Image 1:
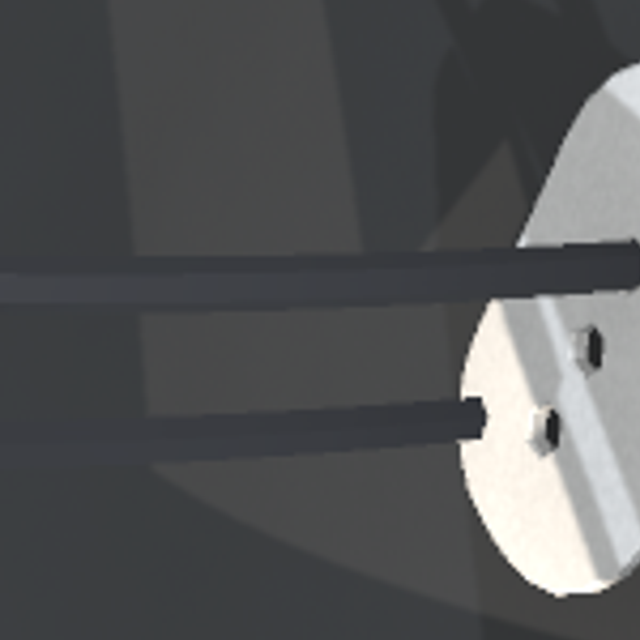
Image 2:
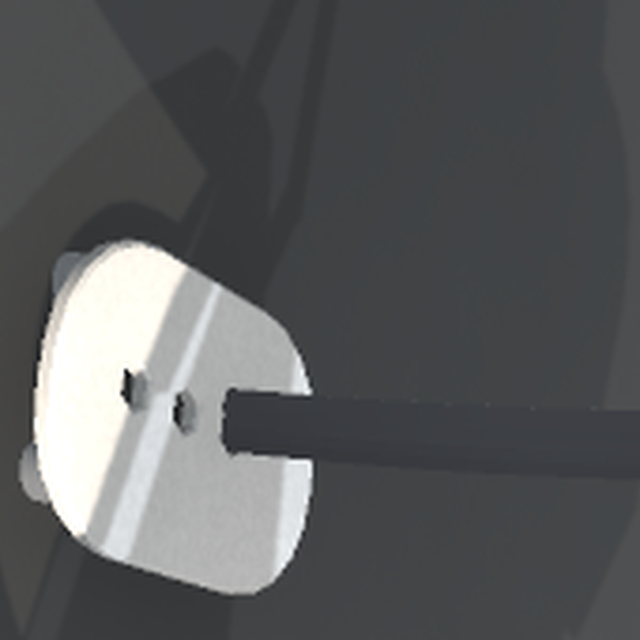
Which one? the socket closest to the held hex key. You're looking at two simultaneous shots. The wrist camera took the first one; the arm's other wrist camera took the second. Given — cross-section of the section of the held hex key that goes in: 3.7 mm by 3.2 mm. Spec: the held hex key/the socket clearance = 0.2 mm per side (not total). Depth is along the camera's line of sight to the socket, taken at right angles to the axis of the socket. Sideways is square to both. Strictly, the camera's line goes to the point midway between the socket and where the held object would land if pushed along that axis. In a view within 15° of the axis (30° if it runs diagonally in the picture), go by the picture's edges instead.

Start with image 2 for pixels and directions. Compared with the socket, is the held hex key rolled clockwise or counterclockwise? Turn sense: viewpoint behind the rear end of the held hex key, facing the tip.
Clockwise
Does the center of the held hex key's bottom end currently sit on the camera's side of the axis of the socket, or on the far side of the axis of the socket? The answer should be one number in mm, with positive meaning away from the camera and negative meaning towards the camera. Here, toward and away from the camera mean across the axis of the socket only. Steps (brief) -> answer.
Image 2: tip at [232, 407], socket at [136, 387]
Image 1: tip at [475, 418], socket at [543, 429]
Let g be the gap along the axis, d the offset away from image 2's camera, and s the offset downward in image 2
s ≈ 0.9 mm
In image 2 it looks 7.8 mm out along the axis: 0.81 g + 0.58 d = 7.8
In image 1 it looks 5.1 mm out along the axis: 0.78 g - 0.34 d - 0.53 s = 5.1
Solving: g = 8.1 mm, d = 2.2 mm
Answer: 2.2
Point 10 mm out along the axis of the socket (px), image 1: [440, 440]
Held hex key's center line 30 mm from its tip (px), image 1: [118, 441]
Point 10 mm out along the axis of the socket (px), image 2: [238, 397]
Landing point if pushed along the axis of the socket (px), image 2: [151, 399]
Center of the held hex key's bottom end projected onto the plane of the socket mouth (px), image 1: [558, 409]
